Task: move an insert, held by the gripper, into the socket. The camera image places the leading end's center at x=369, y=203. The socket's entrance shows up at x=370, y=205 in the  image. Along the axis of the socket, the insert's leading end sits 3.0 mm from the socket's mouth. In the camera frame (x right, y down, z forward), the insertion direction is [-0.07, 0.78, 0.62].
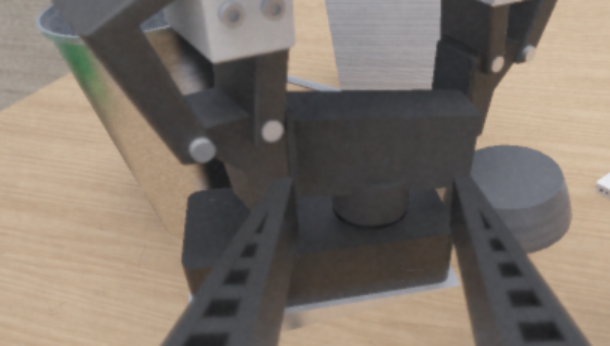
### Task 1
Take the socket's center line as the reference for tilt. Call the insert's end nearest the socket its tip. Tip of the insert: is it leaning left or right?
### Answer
Left.
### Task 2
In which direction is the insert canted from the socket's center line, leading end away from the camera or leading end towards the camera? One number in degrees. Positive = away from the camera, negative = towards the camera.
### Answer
-2
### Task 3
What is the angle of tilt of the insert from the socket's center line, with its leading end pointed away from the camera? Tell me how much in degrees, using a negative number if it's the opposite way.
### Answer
-2
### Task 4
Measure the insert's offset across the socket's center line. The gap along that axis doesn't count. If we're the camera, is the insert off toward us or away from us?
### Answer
toward us
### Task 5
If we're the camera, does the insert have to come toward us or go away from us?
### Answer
away from us
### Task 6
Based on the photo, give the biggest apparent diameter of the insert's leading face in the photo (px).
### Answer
72 px
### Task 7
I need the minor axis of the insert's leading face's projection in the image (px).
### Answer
41 px
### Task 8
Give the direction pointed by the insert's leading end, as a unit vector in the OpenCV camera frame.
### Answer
[-0.11, 0.80, 0.59]
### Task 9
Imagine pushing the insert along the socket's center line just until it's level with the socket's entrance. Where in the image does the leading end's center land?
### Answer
x=369, y=211
